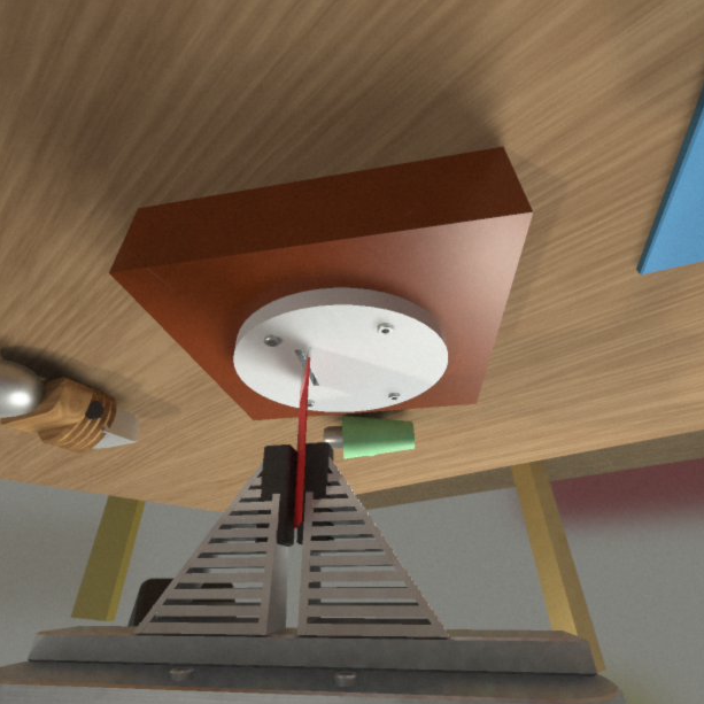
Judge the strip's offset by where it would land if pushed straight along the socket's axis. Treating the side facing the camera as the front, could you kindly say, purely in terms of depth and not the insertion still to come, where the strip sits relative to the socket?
In front of it
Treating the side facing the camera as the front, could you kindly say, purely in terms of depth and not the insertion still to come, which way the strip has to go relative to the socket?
Toward the back
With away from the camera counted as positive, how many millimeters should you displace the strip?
3.5 mm
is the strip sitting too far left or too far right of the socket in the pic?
too far left
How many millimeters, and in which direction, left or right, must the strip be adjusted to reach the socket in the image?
0.9 mm, right
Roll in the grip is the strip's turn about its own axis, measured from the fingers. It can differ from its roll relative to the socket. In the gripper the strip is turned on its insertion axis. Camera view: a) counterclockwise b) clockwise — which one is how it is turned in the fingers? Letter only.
b
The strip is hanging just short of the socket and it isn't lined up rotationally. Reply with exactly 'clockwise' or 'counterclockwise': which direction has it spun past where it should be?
clockwise
